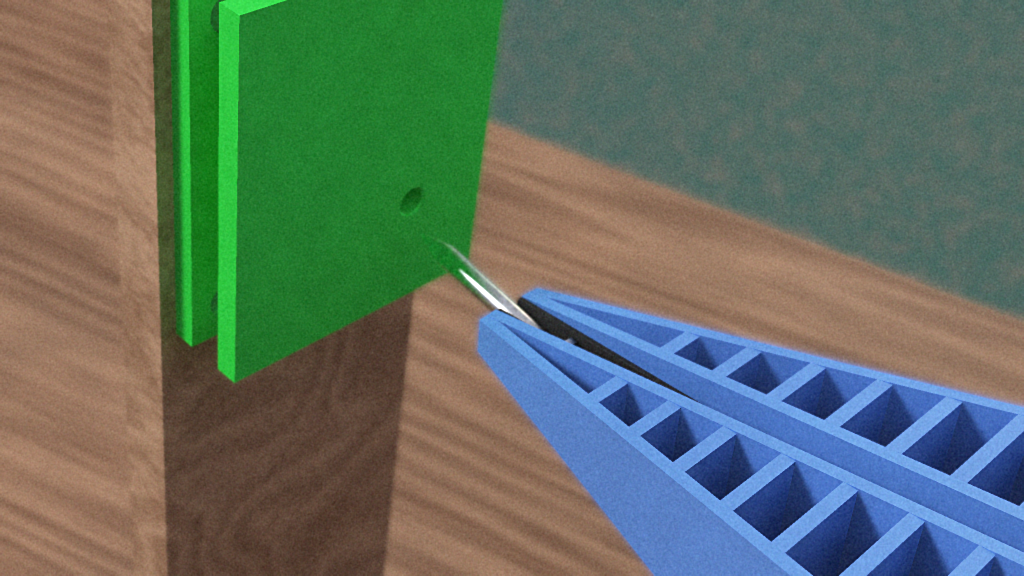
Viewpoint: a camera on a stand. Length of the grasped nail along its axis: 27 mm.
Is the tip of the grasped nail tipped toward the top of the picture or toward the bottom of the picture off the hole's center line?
Up

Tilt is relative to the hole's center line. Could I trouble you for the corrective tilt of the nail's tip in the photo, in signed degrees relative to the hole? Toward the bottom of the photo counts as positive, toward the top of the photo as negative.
+6°

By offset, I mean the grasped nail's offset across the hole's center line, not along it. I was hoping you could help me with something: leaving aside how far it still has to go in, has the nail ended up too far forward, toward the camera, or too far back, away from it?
forward

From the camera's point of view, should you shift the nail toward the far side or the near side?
The far side

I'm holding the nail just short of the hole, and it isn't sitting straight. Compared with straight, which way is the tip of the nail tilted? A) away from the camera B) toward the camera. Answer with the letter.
B

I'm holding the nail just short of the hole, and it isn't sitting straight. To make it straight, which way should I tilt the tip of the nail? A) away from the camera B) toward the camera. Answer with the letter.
A
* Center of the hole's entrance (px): (412, 201)
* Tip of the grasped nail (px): (422, 234)
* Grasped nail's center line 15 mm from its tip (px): (499, 303)
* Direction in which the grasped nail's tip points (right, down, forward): [-0.68, -0.61, 0.40]
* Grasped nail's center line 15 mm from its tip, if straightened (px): (502, 290)
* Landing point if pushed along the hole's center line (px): (391, 212)
